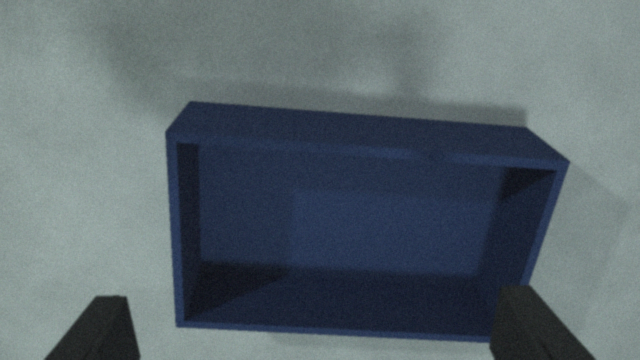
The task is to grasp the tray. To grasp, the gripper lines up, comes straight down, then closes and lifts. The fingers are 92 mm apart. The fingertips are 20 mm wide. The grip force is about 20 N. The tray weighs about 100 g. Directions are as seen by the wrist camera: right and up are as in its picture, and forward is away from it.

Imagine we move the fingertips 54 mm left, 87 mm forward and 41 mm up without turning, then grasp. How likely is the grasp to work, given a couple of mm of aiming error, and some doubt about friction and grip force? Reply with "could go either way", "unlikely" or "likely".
likely

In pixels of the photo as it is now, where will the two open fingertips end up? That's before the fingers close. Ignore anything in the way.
(88, 171) and (299, 167)

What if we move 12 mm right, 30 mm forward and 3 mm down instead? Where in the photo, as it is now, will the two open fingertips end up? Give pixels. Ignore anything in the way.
(210, 307) and (498, 300)

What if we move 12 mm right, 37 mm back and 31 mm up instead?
(121, 218) and (634, 207)

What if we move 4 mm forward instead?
(140, 322) and (488, 313)

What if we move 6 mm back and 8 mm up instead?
(124, 300) and (502, 291)
